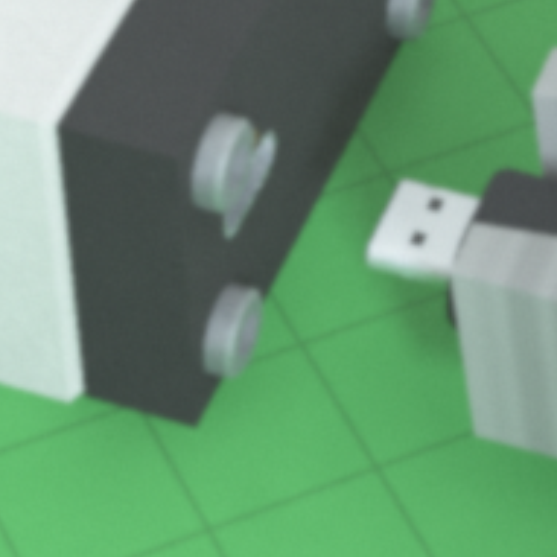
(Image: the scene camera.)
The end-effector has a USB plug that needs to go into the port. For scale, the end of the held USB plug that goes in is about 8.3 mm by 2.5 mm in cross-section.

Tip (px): (384, 222)
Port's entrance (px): (249, 183)
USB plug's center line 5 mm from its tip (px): (448, 239)
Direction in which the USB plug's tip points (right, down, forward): [-0.95, -0.25, 0.20]
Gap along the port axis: 10 mm
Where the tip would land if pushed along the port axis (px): (253, 186)
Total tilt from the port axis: 1°
